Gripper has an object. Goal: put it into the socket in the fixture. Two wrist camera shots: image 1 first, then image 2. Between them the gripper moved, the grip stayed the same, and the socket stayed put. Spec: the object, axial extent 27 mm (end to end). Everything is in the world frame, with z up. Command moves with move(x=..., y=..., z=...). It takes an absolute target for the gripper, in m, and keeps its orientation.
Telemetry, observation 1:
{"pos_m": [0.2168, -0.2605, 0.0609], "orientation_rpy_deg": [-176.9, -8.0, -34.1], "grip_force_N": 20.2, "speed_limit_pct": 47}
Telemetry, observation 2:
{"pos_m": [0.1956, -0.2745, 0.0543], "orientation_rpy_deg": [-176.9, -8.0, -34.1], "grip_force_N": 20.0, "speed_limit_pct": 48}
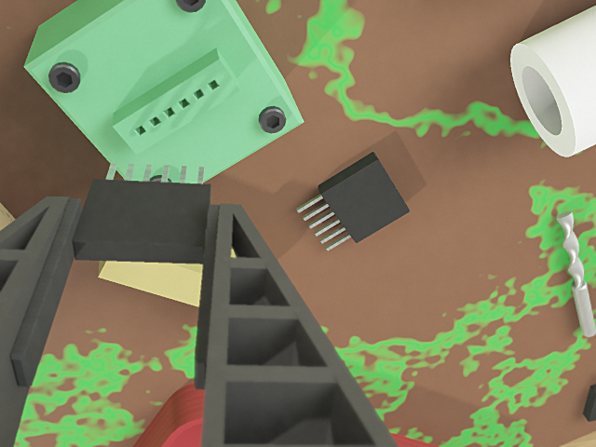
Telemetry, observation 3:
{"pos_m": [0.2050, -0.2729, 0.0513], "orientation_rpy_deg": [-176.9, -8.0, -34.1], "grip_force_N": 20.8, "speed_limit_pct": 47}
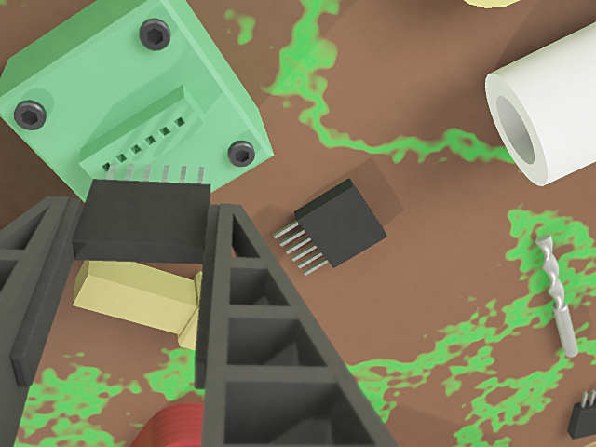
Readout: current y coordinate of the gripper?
-0.2729 m

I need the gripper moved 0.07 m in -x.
move(x=0.1350, y=-0.2729, z=0.0513)

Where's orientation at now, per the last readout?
[-176.9, -8.0, -34.1]

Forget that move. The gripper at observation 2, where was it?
[0.1956, -0.2745, 0.0543]

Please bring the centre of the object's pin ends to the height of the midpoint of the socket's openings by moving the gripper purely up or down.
move(x=0.2050, y=-0.2729, z=0.0498)
